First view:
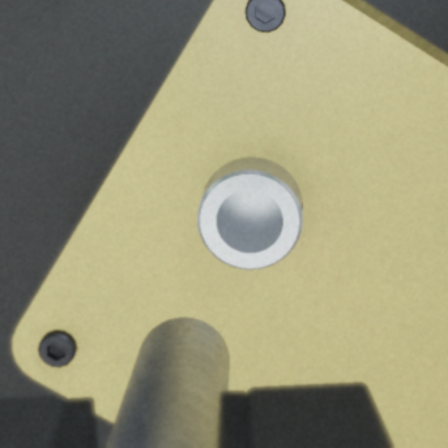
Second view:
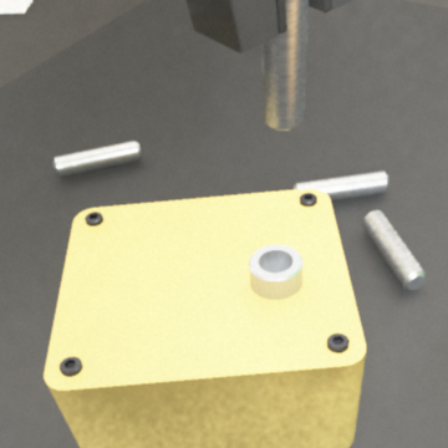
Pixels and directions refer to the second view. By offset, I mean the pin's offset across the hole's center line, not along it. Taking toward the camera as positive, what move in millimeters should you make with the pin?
3 mm

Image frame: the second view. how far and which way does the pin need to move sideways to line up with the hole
2 mm left

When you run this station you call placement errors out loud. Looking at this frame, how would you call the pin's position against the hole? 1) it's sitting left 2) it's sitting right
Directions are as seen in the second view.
2

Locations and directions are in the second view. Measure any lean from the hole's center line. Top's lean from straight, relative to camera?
7° toward the camera.

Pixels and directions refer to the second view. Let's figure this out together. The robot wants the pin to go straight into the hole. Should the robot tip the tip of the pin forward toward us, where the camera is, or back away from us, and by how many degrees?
Forward toward us, 7 degrees.

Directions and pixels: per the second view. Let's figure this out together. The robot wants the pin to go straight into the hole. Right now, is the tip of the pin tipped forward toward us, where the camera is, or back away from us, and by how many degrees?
Back away from us, 7 degrees.

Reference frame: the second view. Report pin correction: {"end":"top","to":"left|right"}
{"end":"top","to":"left"}

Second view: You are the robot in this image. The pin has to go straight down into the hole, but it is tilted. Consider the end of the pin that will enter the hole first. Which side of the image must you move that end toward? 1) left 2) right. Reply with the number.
2
